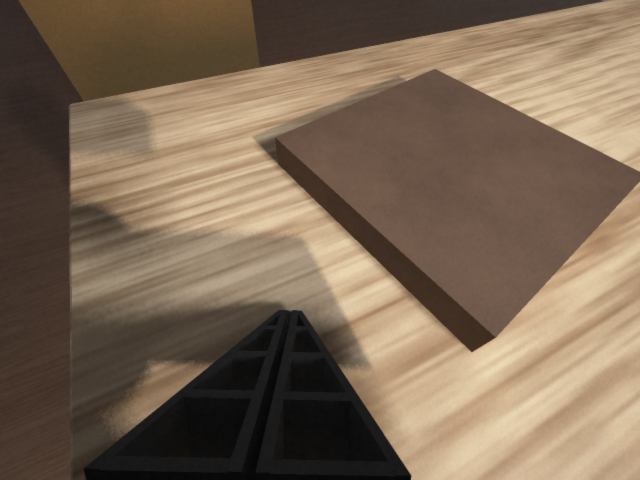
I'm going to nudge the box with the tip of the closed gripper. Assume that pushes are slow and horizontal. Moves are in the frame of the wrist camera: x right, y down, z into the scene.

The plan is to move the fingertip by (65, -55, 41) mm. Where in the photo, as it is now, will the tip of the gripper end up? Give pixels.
(415, 197)

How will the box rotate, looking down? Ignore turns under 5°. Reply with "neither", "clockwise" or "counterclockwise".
neither

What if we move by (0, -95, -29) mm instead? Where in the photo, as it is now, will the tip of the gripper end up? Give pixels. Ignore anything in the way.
(280, 38)

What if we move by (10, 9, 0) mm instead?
(313, 336)

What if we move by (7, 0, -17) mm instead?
(306, 328)

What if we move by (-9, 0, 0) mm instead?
(267, 315)
